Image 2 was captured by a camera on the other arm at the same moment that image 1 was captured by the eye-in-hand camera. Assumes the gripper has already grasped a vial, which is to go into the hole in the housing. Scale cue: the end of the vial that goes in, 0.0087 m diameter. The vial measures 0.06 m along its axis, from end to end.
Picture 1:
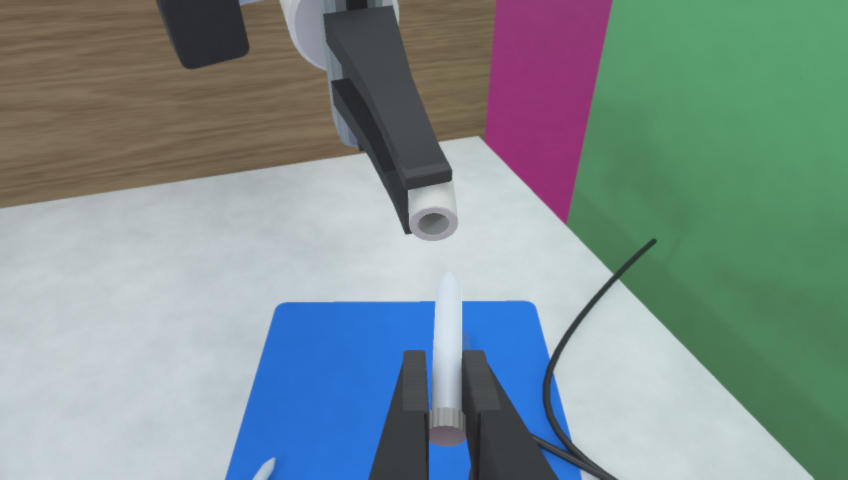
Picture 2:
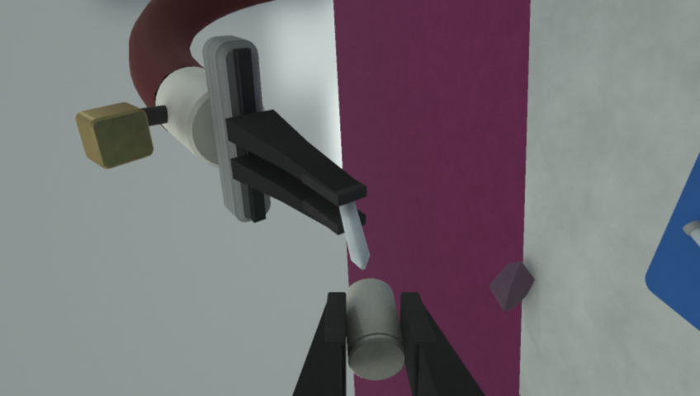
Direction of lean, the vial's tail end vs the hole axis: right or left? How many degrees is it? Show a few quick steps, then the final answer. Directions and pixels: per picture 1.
Tip at [449, 274]
50 mm back along its center line: [446, 401]
If it were straight, that would be at [462, 409]
The difference has a component of 15.2 px left
At about 3.58 px/mm, that's 15.2 / 3.58 = 4.2 mm
Its tail end leans asin(4.2 / 50) = 5° that way, so its tip points right
Answer: Left, 5 degrees
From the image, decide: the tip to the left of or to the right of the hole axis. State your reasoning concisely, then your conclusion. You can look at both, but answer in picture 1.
Tip at [449, 274], hole at [433, 224]
Gap along the axis ≈ 24.4 mm
Pushed straight in, it lands at [444, 224]
Its miss has a component of 10.7 px right
Scale that way ≈ 2.65 px/mm
Offset = 10.7 / 2.65 = 4.0 mm
Answer: Right
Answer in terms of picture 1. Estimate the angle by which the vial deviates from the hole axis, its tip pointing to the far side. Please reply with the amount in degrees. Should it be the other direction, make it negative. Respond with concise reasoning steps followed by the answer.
If it were straight, the vial would be seen about 50° from end-on
It's seen about 44° from end-on
Its tail end leans 50 - 44 = 6° to the near side, so its tip points to the far side
Answer: 6
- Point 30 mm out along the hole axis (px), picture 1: [438, 287]
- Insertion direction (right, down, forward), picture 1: [-0.04, -0.73, 0.68]
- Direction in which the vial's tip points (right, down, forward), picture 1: [0.06, -0.66, 0.75]
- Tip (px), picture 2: [363, 267]
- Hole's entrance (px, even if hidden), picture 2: [368, 297]
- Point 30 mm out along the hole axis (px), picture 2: [362, 252]
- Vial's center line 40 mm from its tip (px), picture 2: [349, 214]
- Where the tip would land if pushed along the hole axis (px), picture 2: [368, 305]
